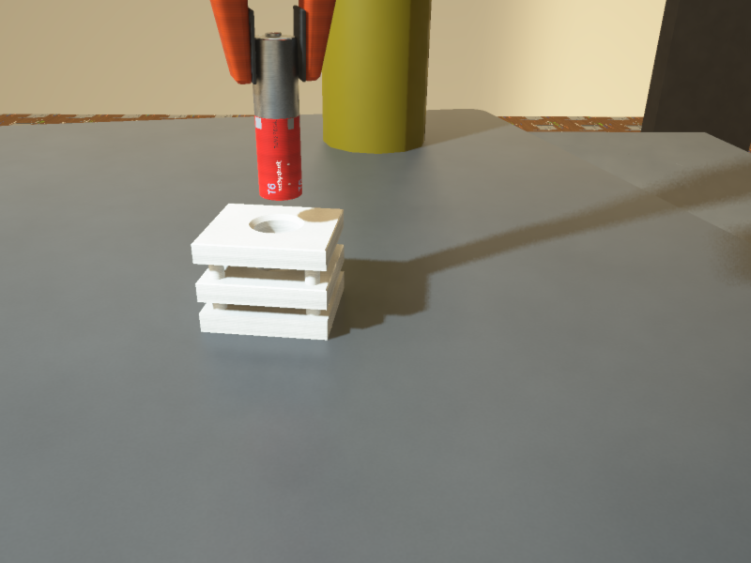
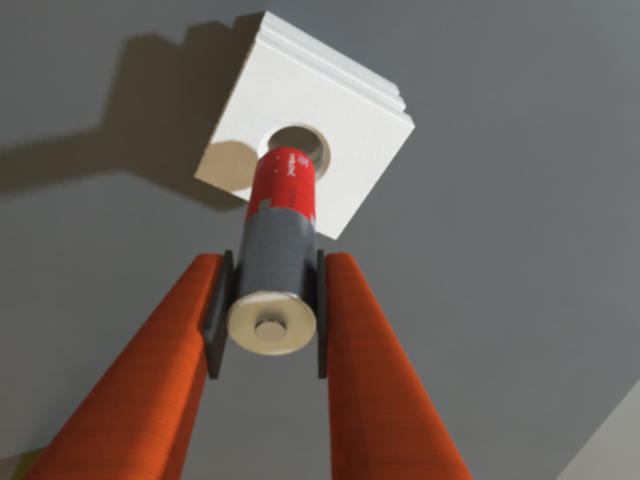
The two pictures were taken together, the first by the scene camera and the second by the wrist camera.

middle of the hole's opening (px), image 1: (276, 223)
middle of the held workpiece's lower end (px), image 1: (281, 194)
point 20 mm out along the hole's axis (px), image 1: (273, 166)
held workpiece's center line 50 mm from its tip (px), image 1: (273, 36)
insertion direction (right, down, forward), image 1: [-0.02, 0.90, 0.44]
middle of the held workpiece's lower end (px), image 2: (285, 174)
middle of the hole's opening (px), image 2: (294, 156)
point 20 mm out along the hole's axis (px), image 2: (292, 196)
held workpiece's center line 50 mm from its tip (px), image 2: (271, 326)
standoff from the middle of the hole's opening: 10.2 mm
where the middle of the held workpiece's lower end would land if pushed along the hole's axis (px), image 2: (286, 155)
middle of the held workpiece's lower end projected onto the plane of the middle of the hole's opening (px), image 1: (282, 222)
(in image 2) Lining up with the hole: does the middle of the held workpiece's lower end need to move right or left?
right
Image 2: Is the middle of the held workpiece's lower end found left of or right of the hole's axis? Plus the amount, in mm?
left, 2.0 mm
